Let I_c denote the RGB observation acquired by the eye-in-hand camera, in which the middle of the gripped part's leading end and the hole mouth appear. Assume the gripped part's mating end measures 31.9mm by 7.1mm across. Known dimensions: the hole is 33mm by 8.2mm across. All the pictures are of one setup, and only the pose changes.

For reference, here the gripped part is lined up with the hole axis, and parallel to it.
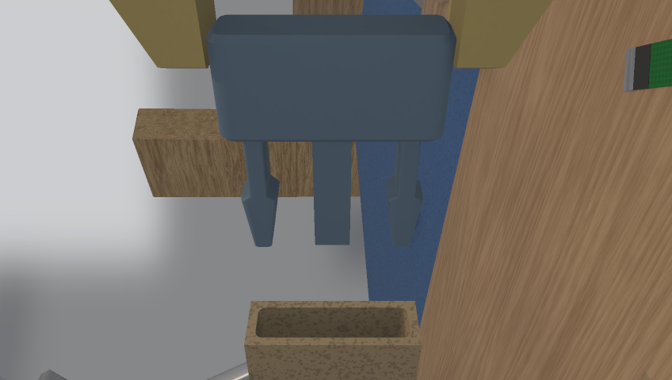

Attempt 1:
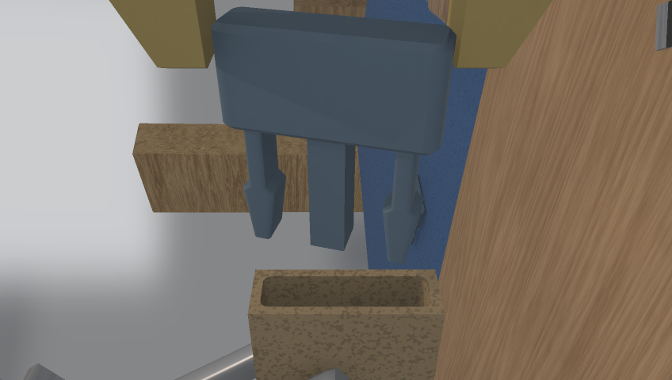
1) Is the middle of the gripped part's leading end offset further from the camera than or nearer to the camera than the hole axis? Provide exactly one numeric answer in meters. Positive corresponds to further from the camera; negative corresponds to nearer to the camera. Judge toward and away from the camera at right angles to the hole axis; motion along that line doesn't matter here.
0.0023
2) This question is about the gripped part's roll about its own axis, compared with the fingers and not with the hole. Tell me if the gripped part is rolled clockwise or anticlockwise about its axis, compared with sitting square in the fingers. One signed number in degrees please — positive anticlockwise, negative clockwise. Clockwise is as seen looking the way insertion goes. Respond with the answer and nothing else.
-16
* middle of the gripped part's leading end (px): [332, 238]
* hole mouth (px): [345, 291]
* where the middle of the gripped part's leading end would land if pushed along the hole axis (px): [332, 282]
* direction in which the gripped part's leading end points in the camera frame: [0.00, 0.82, 0.58]

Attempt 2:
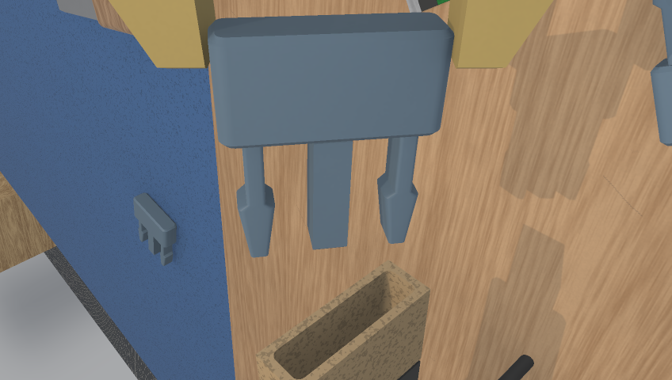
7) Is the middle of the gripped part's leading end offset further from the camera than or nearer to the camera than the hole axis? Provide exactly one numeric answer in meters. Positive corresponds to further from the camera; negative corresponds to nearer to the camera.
0.0047
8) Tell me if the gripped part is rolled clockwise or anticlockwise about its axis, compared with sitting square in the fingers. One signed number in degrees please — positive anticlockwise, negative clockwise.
10
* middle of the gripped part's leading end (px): [326, 237]
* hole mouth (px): [348, 319]
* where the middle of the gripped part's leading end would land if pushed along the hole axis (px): [328, 301]
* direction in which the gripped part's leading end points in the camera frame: [-0.03, 0.82, 0.58]
